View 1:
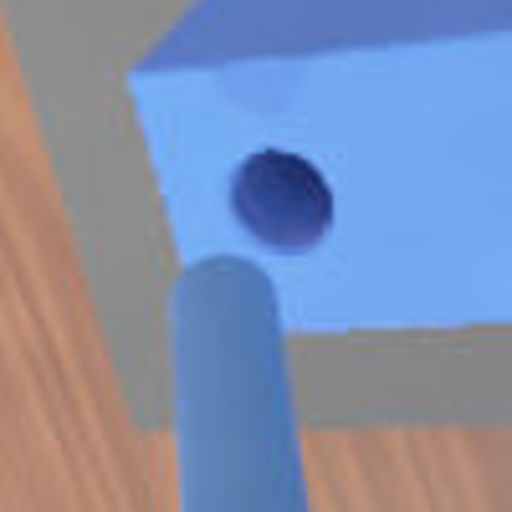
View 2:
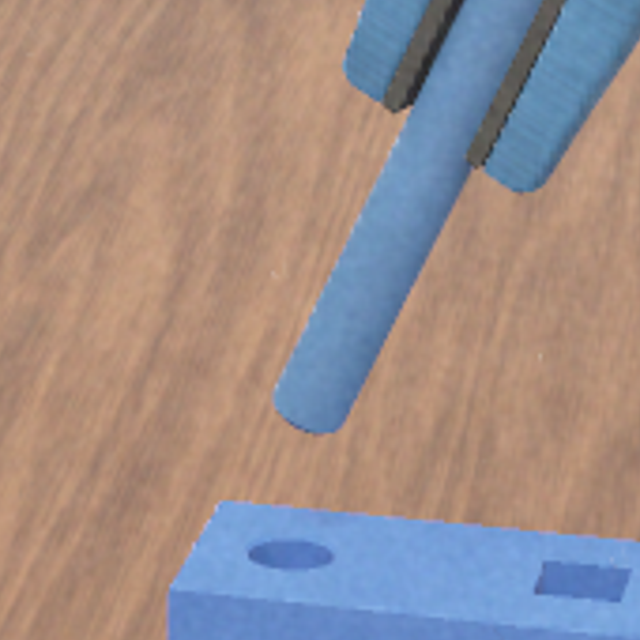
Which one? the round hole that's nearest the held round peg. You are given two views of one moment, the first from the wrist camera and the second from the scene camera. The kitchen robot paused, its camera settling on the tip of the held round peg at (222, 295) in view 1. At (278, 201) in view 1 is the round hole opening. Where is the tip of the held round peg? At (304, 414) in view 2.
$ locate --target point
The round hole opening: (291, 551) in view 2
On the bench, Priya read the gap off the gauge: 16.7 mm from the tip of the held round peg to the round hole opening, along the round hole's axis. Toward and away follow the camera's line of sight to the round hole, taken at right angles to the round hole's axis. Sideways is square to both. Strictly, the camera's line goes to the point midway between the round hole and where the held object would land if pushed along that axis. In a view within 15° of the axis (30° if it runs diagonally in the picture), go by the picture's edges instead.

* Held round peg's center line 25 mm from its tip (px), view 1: (242, 488)
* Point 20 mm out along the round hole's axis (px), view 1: (197, 315)
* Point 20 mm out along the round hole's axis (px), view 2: (298, 386)
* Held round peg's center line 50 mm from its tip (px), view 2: (492, 37)
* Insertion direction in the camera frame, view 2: [0.03, 0.88, 0.48]
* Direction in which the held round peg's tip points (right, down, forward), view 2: [-0.30, 0.70, 0.65]
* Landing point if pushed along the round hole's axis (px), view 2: (298, 552)
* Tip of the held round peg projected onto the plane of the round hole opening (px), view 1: (288, 201)
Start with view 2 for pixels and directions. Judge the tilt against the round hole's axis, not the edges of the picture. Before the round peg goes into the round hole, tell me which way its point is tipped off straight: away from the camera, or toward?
Away
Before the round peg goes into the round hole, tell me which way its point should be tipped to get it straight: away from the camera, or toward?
Toward
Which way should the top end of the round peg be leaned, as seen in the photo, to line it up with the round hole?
Left
